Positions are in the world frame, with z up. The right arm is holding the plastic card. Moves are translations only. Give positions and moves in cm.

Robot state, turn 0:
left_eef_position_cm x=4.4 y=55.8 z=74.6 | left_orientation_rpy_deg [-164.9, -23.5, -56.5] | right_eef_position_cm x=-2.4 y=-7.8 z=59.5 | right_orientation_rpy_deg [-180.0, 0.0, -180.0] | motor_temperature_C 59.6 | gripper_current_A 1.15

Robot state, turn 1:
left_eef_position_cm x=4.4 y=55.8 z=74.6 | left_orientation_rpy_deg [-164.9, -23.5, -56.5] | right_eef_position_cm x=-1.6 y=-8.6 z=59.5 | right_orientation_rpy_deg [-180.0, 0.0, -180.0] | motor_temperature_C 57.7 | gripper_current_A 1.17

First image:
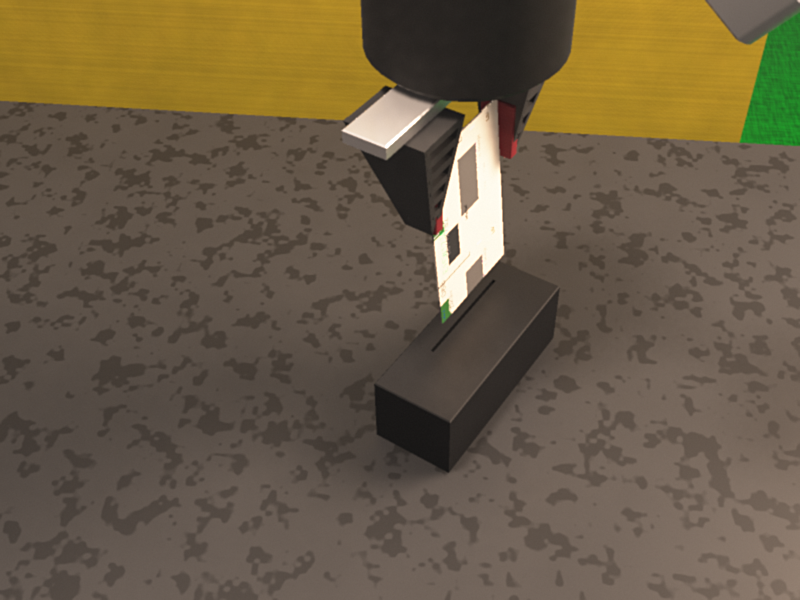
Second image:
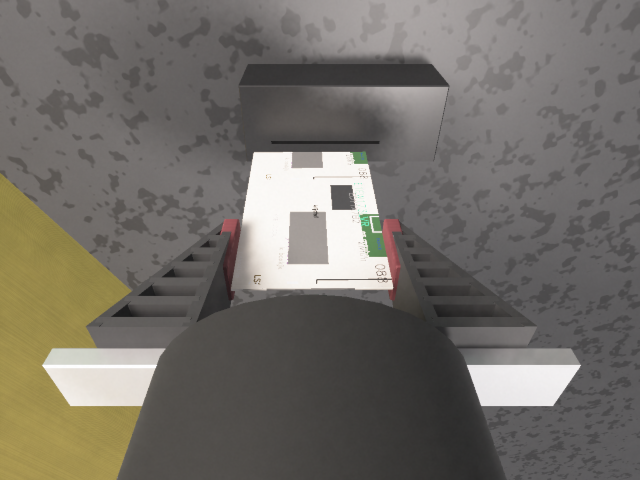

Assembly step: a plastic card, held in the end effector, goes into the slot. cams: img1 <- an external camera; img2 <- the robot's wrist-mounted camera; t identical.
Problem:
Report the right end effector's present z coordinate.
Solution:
59.5

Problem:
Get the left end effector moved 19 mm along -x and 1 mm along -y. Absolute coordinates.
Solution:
x=2.5 y=55.7 z=74.6
